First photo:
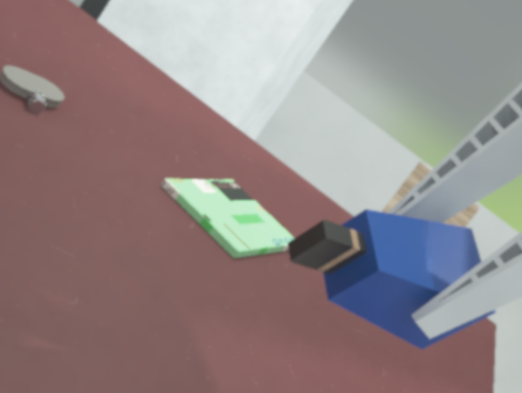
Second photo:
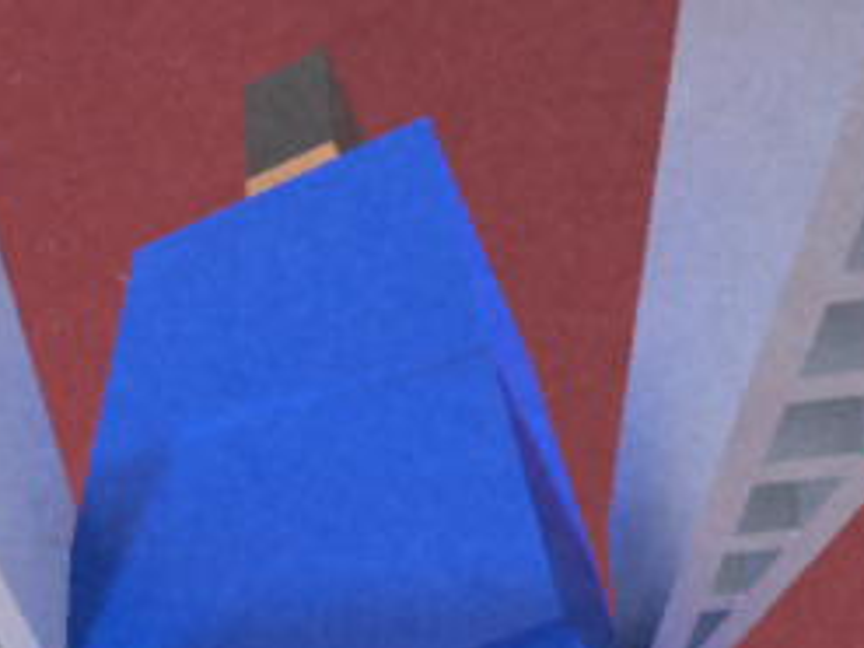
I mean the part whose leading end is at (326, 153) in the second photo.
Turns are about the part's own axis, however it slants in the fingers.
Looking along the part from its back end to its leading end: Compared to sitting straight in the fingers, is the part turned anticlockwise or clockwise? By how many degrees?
anticlockwise, 19°

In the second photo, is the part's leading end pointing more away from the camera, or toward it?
away
